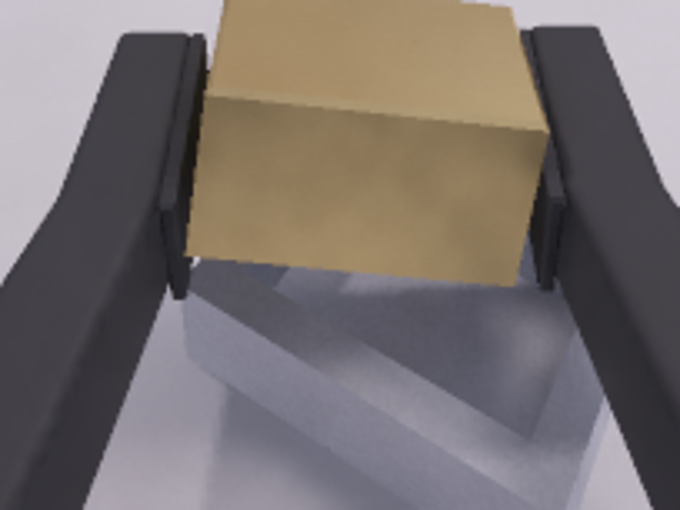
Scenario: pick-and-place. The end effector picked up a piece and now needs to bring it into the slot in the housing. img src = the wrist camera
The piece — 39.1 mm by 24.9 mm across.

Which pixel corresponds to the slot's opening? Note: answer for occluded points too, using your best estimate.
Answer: [424, 263]
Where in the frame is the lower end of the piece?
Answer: [349, 198]
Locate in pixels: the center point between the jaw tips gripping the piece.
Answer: [360, 73]
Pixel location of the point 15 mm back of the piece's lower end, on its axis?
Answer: [366, 99]
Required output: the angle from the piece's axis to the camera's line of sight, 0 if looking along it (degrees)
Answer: 49°
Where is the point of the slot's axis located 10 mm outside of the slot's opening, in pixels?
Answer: [427, 210]
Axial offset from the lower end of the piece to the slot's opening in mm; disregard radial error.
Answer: 11.3 mm
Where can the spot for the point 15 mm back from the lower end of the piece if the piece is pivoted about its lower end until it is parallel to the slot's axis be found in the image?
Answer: [350, 112]
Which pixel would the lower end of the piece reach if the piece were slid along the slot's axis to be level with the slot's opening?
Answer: [349, 257]
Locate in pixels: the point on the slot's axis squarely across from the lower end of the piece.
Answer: [428, 203]
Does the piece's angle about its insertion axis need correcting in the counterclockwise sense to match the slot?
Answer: No.
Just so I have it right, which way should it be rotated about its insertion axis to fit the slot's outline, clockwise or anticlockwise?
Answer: Clockwise
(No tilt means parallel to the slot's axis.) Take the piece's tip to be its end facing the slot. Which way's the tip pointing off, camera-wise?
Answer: Toward the camera.
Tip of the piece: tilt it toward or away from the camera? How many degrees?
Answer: Away, 10°
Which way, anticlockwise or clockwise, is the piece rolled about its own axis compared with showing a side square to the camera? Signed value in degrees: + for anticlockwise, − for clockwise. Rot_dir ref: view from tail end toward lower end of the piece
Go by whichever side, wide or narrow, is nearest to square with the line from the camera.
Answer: 8
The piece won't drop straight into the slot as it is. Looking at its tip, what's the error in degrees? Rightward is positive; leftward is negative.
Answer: -7°
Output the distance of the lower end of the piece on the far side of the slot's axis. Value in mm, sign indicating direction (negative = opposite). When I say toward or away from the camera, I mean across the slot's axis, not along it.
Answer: 0.3
